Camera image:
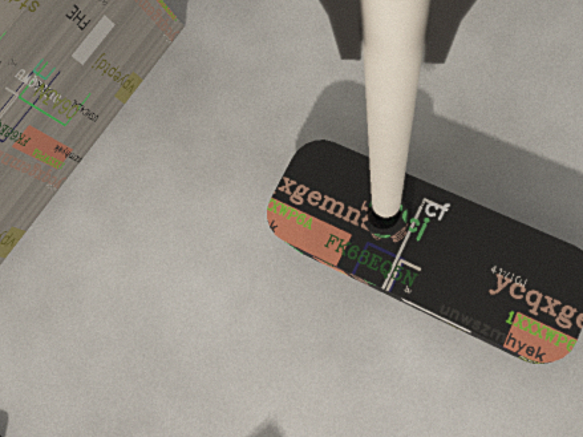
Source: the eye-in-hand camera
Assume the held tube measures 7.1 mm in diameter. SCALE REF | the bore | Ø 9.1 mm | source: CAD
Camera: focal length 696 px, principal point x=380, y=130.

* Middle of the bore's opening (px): x=383, y=212
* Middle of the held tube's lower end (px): x=386, y=203
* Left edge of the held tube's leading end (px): x=372, y=203
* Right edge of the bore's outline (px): x=400, y=211
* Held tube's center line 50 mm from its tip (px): x=388, y=148
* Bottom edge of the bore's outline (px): x=383, y=229
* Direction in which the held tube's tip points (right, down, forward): [0.00, 0.30, 0.96]
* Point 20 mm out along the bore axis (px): x=373, y=193
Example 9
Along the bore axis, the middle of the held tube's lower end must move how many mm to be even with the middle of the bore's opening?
Hard to tell when looking along the axis: about 3 to 22 mm. A look from the side would settle it.
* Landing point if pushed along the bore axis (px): x=391, y=214
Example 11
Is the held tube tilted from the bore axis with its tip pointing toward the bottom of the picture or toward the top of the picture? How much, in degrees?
Up, 2 degrees
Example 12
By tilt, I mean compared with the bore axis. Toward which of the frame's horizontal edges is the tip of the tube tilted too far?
Toward the top edge
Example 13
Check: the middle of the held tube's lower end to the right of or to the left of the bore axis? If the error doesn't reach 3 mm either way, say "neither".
neither
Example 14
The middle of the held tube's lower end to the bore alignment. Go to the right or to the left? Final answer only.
Left
